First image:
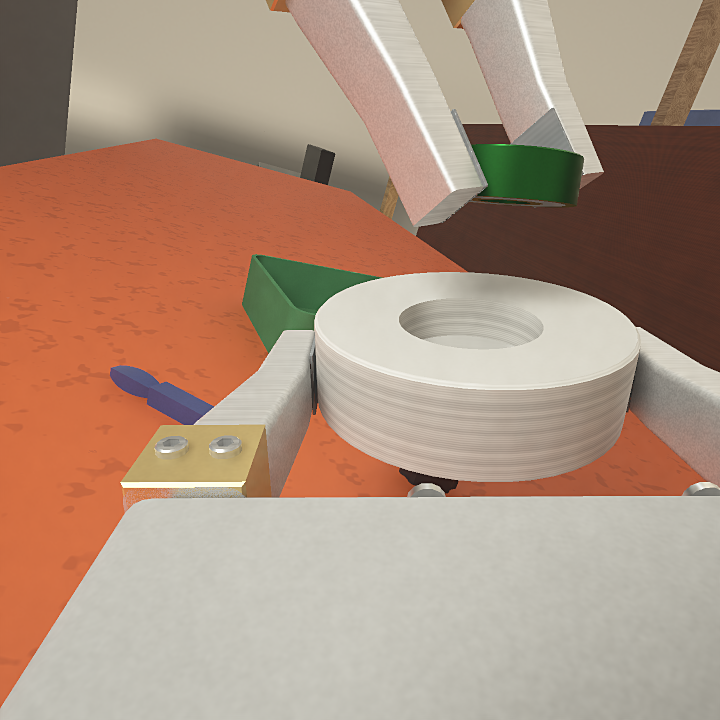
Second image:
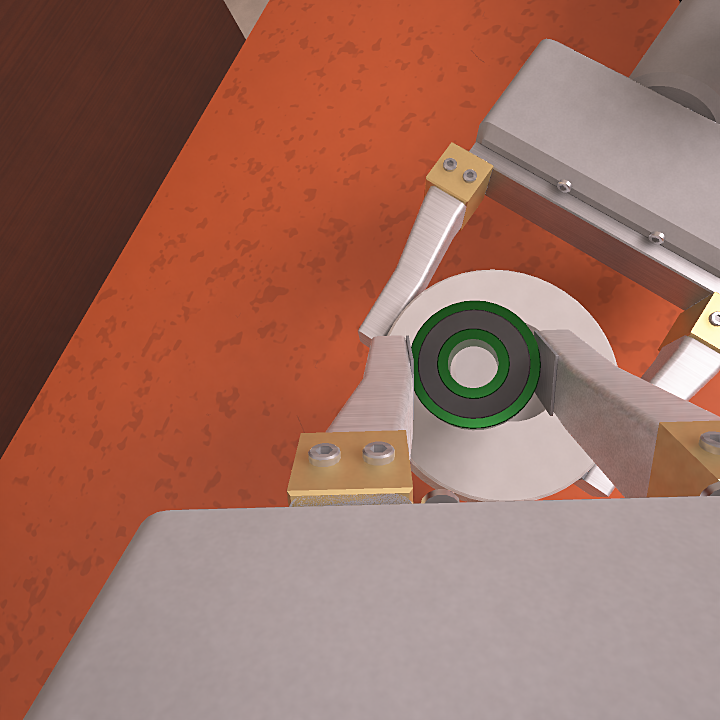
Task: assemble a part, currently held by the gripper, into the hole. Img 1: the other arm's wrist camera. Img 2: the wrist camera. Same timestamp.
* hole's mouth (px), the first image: (469, 320)
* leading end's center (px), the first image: (504, 201)
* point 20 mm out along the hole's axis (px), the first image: (476, 233)
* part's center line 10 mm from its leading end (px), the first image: (510, 156)
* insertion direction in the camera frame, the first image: [0.00, 0.91, 0.42]
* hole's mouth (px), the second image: (508, 369)
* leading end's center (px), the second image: (473, 369)
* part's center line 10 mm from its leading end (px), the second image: (472, 363)
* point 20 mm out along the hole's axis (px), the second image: (524, 350)
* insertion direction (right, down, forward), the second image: [0.04, 0.27, 0.96]
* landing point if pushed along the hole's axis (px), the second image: (461, 389)
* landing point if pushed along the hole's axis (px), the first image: (493, 301)

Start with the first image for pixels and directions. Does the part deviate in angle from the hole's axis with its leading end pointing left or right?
left

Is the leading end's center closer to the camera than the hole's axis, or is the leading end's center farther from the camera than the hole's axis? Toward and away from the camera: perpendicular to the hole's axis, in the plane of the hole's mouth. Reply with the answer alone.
farther

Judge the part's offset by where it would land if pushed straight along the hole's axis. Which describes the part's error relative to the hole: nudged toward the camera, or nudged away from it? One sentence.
It's nudged away from the camera.

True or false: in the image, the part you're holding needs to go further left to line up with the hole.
True

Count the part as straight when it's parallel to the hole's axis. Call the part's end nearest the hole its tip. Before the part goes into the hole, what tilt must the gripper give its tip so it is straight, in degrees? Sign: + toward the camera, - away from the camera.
-12°

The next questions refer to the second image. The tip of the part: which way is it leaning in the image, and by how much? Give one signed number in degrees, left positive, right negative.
-10°
